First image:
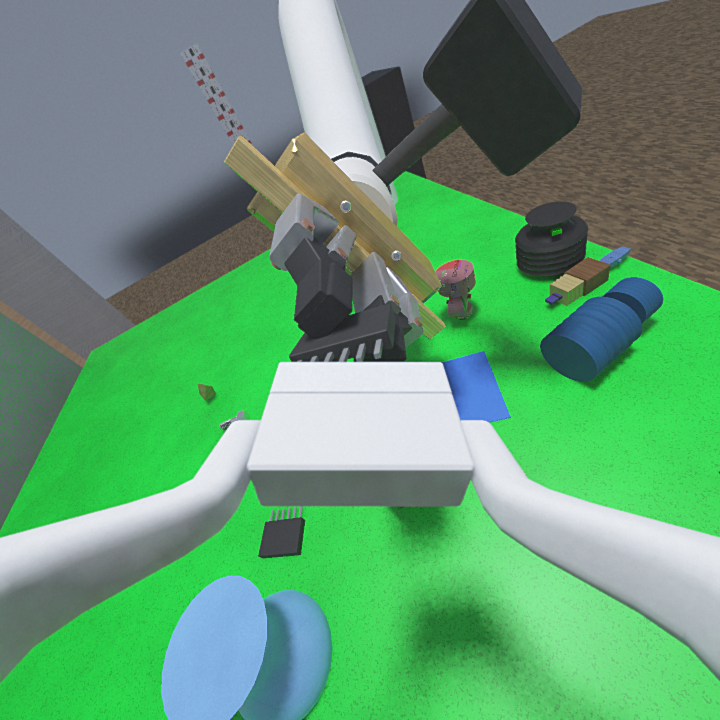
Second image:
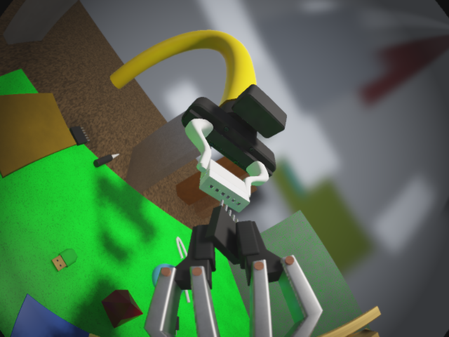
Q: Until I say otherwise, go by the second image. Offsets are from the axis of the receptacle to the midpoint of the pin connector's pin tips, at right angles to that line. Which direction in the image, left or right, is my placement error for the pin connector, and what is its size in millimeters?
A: Right, 3.0 mm

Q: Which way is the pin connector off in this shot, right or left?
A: It's off to the right.

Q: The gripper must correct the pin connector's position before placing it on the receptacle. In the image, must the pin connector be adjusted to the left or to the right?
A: To the left

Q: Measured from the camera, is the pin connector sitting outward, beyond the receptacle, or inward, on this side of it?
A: Outward

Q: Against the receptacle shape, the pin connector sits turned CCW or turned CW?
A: CW

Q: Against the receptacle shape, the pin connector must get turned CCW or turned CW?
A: CCW

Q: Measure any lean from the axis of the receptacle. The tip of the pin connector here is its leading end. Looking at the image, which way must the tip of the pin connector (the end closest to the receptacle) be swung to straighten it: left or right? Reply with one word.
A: left

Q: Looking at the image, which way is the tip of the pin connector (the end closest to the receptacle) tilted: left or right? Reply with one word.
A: right

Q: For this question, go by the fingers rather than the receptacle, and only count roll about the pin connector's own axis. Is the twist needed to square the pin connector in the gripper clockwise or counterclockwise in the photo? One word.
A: clockwise

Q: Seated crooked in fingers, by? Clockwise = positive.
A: -28°

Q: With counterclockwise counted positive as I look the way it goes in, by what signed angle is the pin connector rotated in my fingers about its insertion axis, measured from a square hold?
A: 28°
